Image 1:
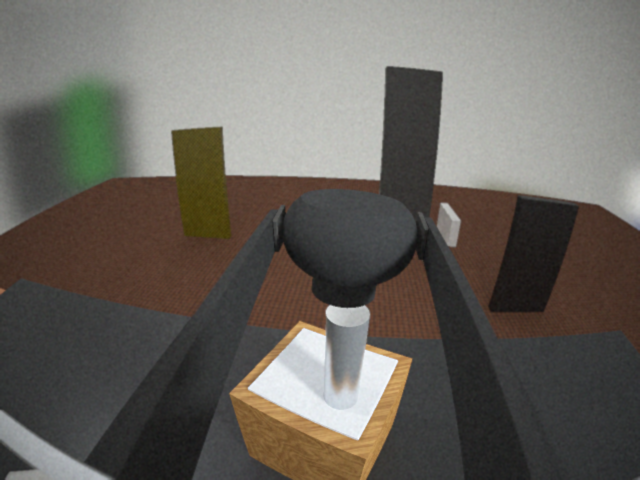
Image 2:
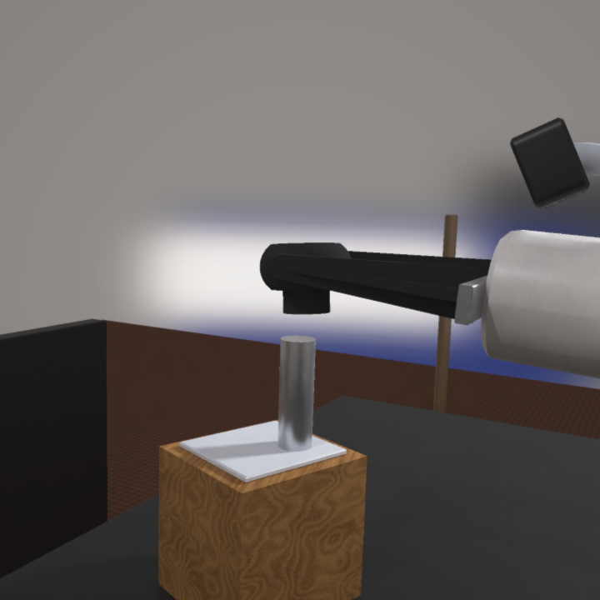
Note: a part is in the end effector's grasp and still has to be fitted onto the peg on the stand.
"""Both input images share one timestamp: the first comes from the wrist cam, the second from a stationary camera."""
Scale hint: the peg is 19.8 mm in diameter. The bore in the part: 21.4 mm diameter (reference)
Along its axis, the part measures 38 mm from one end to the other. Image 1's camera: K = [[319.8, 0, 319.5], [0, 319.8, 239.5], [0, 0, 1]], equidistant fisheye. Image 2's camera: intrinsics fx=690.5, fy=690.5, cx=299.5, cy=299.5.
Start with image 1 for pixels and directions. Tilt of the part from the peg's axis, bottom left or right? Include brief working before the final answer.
Bottom at (343, 291)
30 mm back along its center line: (351, 221)
If it were straight, that would be at (347, 222)
The difference has a component of 4.3 px right
At about 2.71 px/mm, that's 4.3 / 2.71 = 1.6 mm
Its rear end leans asin(1.6 / 30) = 3° that way, so its bottom points left
Answer: Left

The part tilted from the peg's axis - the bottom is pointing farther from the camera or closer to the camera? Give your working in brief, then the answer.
If it were straight, the part would be seen about 56° from end-on
It's seen about 61° from end-on
Its rear end leans 61 - 56 = 5° farther from the camera, so its bottom points closer to the camera
Answer: Closer

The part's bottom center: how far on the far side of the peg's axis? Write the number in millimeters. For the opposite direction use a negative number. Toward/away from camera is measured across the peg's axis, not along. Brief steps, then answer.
Image 1: bottom at (343, 291), peg at (348, 312)
Image 2: bottom at (306, 312), peg at (298, 338)
Let g be the gap along the axis, d the offset away from image 1's camera, and s the offset to the right in image 1
s ≈ -2.6 mm
In image 1 it looks 8.6 mm out along the axis: 0.79 g + 0.61 d + 0.01 s = 8.6
In image 2 it looks 4.2 mm across the axis (right is positive): -0.89 d + 0.46 s = 4.2
Solving: g = 15.6 mm, d = -6.1 mm
Answer: -6.1

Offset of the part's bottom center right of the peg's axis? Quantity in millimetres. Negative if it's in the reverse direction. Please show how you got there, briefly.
Bottom at (343, 291), peg at (348, 312)
Gap along the axis ≈ 15.7 mm
Pushed straight on, it lands at (341, 320)
Its miss has a component of 5.8 px left
Scale that way ≈ 2.26 px/mm
Offset = 5.8 / 2.26 = 2.6 mm
Answer: -2.6
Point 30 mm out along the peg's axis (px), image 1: (352, 253)
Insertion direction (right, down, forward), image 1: [-0.01, 0.91, 0.42]
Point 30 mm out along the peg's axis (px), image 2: (299, 285)
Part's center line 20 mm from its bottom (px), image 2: (306, 276)
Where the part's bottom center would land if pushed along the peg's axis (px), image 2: (305, 340)
